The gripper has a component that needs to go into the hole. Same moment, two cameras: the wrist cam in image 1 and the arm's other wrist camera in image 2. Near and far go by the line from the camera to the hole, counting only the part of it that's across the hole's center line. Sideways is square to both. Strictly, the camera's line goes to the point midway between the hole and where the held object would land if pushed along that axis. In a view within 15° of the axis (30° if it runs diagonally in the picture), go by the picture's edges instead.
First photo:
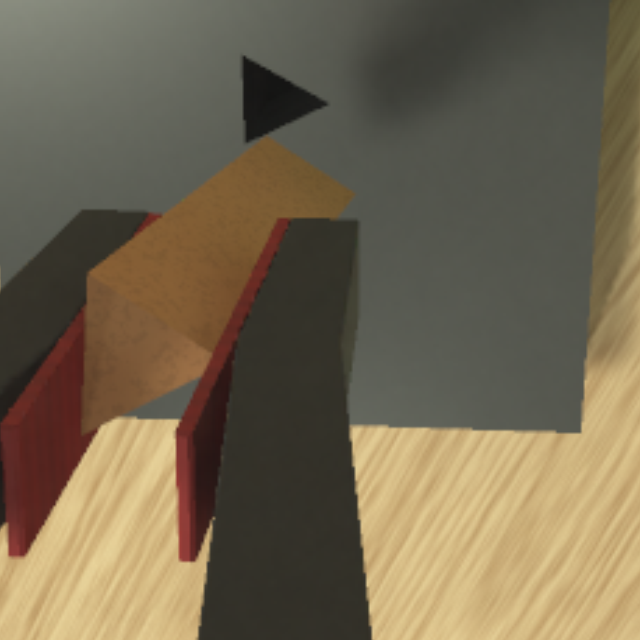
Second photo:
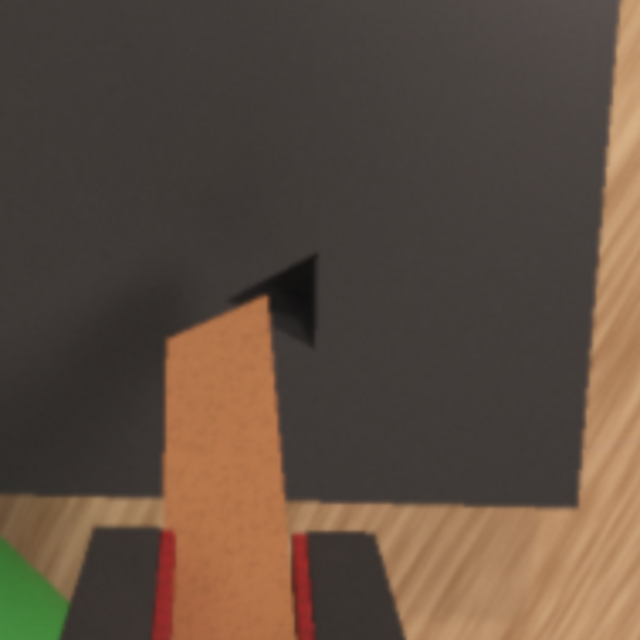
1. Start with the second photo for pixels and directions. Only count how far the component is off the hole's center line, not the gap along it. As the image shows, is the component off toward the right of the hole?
No
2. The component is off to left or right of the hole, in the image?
Left
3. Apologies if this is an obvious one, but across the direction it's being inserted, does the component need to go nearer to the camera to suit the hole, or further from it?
further
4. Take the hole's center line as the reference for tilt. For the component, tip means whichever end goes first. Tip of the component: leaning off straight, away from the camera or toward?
Toward
